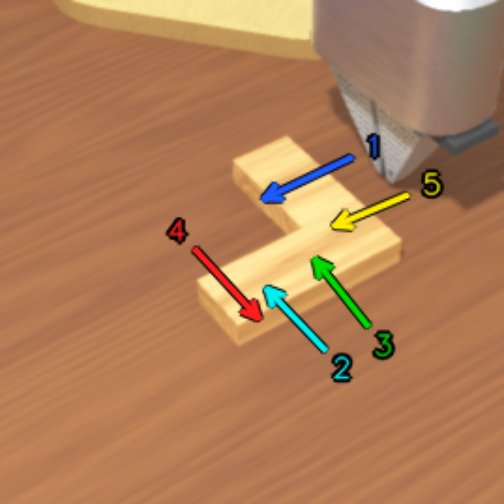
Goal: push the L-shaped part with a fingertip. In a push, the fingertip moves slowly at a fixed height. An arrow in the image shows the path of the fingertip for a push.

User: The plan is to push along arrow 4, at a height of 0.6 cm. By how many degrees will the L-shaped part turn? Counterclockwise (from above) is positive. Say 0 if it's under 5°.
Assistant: 32
